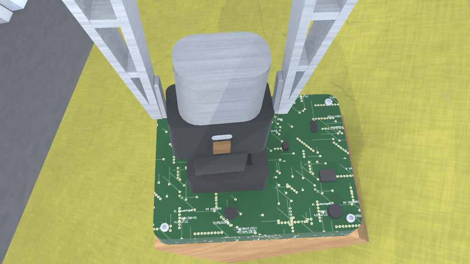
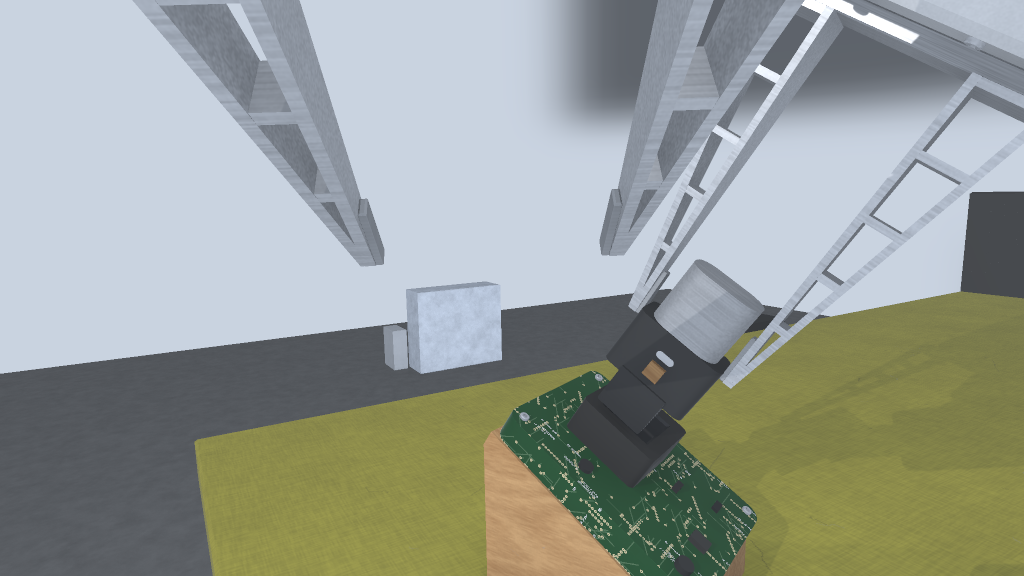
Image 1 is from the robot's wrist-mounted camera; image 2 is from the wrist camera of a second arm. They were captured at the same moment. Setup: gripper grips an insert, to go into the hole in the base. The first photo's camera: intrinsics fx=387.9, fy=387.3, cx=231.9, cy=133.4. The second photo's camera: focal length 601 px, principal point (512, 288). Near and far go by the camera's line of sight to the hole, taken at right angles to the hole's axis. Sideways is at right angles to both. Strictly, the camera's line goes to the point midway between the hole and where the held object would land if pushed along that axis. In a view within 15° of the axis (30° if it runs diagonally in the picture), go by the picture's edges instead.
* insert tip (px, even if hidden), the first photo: (217, 152)
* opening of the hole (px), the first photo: (226, 142)
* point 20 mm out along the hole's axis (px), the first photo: (226, 122)
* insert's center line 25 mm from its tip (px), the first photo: (218, 124)
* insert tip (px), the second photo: (626, 407)
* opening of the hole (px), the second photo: (637, 415)
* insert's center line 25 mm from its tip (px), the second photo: (662, 365)
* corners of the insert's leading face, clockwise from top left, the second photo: (598, 398), (617, 383), (653, 416), (636, 433)
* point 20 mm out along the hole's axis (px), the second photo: (662, 381)
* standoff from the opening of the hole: 2.6 mm
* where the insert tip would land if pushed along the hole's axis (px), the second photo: (623, 412)
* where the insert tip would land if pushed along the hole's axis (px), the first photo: (217, 154)
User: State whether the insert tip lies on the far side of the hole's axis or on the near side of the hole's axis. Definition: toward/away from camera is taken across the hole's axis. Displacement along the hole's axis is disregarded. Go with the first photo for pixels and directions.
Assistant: near side
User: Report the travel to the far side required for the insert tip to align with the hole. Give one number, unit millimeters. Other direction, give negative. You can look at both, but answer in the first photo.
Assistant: 5.8
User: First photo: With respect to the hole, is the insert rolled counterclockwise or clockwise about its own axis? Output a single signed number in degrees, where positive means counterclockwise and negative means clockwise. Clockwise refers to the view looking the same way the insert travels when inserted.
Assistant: 4
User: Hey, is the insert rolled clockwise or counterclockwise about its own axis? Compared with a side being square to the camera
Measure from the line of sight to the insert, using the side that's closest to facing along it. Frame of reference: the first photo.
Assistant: counterclockwise
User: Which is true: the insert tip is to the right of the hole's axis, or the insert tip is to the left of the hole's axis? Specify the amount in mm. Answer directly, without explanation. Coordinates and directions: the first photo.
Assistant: 4.3 mm left
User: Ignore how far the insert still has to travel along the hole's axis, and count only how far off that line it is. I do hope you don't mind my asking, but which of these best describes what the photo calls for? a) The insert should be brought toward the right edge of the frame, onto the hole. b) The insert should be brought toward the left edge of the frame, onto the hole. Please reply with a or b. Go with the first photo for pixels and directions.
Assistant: a
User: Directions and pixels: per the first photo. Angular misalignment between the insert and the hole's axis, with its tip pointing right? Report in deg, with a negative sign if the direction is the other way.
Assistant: -3
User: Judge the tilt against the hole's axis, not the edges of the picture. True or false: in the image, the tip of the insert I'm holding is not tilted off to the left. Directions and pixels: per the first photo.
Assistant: False
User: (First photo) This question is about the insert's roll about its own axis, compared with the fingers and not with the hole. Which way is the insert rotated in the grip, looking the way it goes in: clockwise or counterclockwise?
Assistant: counterclockwise
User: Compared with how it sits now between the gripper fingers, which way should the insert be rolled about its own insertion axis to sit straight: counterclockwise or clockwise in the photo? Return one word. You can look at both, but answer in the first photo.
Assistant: clockwise
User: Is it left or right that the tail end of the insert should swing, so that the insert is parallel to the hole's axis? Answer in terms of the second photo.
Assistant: left
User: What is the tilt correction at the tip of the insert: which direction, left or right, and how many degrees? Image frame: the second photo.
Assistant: Right, 3°
